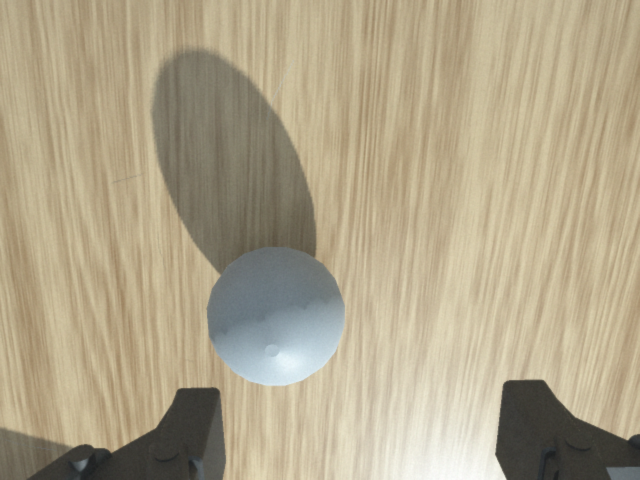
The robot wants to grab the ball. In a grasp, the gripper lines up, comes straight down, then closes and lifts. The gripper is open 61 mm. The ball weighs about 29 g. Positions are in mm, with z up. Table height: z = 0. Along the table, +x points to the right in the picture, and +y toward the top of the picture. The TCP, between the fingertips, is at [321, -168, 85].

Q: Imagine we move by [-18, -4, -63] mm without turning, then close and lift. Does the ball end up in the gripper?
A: Yes.

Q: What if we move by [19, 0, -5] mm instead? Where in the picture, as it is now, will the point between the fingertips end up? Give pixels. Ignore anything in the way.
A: [441, 408]

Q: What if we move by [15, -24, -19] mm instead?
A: [408, 453]

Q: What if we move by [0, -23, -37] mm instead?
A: [348, 408]

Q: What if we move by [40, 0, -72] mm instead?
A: [459, 286]

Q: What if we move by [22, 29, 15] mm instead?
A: [496, 340]

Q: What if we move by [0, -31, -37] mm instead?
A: [347, 430]

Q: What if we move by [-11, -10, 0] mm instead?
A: [312, 460]

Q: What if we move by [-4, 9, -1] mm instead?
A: [343, 383]
